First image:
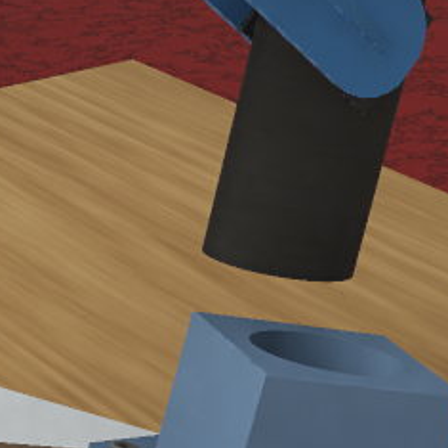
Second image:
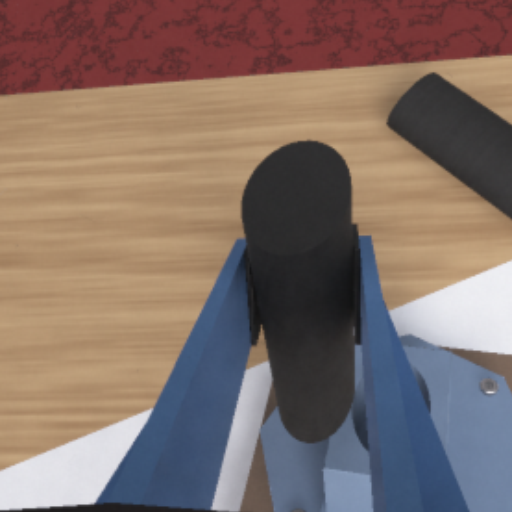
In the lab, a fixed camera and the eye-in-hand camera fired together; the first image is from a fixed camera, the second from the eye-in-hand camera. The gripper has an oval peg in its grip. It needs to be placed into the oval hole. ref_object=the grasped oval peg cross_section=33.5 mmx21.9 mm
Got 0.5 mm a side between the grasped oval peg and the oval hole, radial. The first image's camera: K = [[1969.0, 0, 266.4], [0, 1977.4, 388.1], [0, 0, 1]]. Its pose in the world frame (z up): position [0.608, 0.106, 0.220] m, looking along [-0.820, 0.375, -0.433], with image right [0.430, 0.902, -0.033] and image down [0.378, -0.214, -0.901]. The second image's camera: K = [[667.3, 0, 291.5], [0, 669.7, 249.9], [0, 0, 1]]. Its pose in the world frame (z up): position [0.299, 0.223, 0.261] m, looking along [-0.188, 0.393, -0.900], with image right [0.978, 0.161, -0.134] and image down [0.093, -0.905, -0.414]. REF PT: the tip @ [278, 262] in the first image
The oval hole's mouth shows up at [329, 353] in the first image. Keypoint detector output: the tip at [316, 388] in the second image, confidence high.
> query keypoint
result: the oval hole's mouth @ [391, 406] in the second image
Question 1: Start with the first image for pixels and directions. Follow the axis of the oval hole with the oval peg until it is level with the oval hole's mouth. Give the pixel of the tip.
[264, 313]

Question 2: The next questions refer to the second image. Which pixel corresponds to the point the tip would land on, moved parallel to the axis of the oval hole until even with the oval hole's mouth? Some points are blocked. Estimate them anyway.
[318, 408]

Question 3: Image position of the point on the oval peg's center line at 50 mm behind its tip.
[305, 278]

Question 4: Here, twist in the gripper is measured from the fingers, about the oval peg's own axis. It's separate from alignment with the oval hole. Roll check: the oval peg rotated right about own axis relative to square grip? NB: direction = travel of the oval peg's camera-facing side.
No

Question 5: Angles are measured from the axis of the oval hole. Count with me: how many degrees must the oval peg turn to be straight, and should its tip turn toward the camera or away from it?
2 degrees, toward the camera.

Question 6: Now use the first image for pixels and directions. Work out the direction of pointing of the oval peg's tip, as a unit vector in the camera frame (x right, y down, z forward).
[-0.24, 0.92, 0.30]

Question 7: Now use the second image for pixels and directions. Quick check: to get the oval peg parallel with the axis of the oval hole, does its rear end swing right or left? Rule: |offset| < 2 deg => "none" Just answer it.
none

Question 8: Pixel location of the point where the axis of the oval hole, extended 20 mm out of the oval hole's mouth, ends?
[393, 368]

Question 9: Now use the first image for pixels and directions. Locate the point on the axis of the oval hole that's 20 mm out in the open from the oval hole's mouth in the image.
[357, 256]

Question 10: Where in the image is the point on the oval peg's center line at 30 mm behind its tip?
[314, 118]

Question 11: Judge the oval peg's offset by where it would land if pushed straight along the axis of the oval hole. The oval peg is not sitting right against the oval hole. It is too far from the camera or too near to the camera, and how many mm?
Too far from the camera, by 16.0 mm.

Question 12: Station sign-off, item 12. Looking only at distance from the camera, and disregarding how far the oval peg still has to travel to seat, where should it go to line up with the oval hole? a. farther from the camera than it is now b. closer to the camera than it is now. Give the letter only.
b
